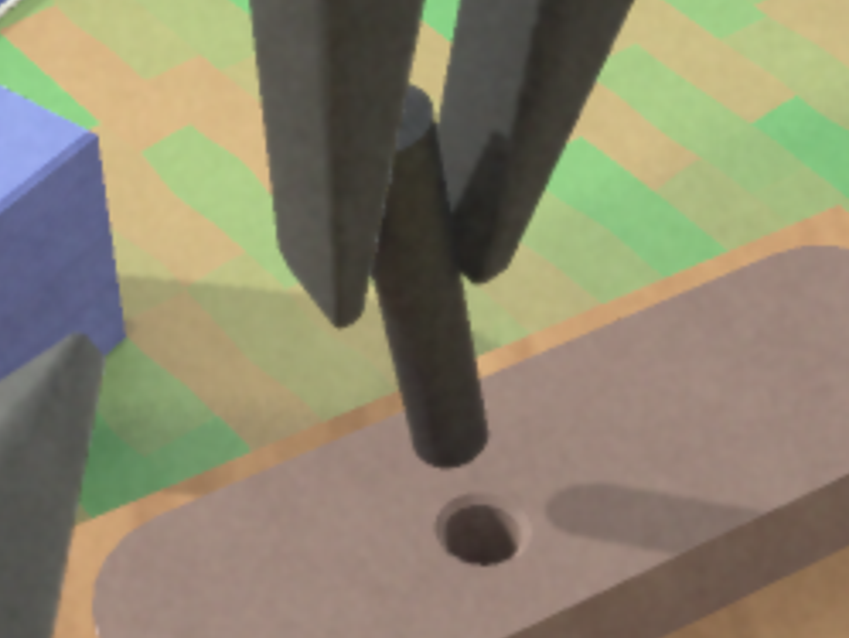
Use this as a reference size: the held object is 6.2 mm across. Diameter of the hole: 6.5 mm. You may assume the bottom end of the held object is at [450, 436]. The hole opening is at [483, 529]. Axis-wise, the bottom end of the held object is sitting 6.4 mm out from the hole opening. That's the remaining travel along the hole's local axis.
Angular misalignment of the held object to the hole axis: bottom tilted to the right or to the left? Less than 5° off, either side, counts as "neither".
Right

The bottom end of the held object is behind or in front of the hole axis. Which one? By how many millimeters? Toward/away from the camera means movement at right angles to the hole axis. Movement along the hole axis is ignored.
Behind, 3.8 mm

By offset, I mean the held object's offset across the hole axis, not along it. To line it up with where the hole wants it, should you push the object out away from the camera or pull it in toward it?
Pull in

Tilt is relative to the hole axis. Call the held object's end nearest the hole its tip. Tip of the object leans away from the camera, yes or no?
Yes

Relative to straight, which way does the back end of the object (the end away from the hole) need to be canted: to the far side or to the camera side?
Far side
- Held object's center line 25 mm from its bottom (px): [402, 205]
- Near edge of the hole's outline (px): [480, 559]
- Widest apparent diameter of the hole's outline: 79 px
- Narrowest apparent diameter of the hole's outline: 61 px
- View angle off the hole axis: 41°
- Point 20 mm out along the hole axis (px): [505, 345]
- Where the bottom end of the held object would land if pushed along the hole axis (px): [445, 490]
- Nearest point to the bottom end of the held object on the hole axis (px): [489, 476]
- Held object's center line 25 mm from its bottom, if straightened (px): [474, 173]
